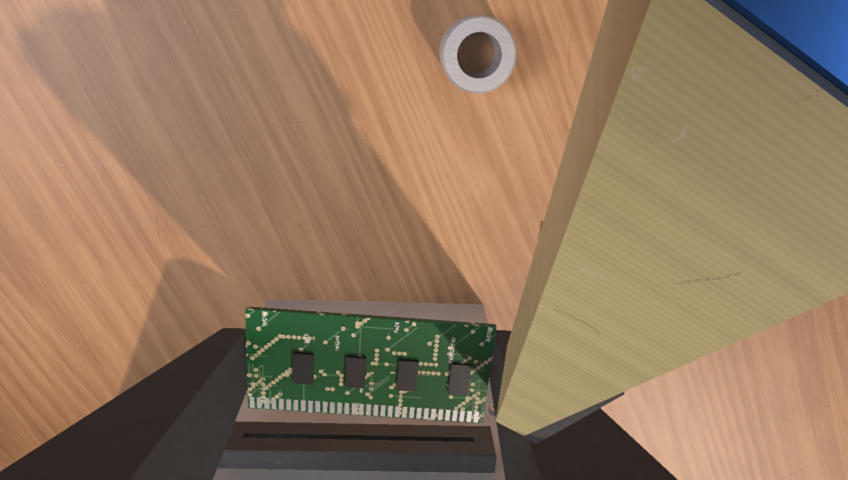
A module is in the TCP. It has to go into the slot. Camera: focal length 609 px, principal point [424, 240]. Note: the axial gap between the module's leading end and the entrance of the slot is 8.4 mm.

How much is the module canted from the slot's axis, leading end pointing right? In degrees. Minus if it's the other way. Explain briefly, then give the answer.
Leading end at [366, 414]
30 mm back along its center line: [371, 320]
If it were straight, that would be at [366, 318]
The difference has a component of 5.0 px right
At about 3.84 px/mm, that's 5.0 / 3.84 = 1.3 mm
Its tail end leans asin(1.3 / 30) = 2° that way, so its leading end points left
Final answer: -2
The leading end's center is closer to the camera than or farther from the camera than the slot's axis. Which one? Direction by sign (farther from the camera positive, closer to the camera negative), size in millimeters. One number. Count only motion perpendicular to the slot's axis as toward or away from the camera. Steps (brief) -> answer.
Leading end at [366, 414], slot at [359, 437]
Gap along the axis ≈ 8.4 mm
Pushed straight in, it lands at [366, 439]
Its miss has a component of 2.0 px closer to the camera
Scale that way ≈ 2.29 px/mm
Offset = 2.0 / 2.29 = 0.9 mm
Final answer: -0.9
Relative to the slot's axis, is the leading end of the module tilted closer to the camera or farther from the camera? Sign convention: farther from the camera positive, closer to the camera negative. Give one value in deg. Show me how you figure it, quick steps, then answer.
Leading end at [366, 414]
30 mm back along its center line: [371, 320]
If it were straight, that would be at [366, 318]
The difference has a component of 2.0 px closer to the camera
At about 1.79 px/mm, that's 2.0 / 1.79 = 1.1 mm
Its tail end leans asin(1.1 / 30) = 2° that way, so its leading end points farther from the camera
Final answer: +2
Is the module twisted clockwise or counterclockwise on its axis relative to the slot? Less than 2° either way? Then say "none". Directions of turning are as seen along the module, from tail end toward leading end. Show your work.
Across its leading end, its midline runs from [253, 407] to [478, 421]
Matched to the slot, that would run from [252, 407] to [477, 420]
So it's rolled about 1° clockwise
Final answer: none
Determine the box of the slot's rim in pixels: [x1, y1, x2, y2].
[245, 433, 471, 441]
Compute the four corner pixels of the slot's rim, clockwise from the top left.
[247, 433], [470, 437], [471, 441], [245, 437]
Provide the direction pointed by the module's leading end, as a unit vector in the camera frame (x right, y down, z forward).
[-0.08, 0.92, 0.38]
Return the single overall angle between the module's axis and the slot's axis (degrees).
3°
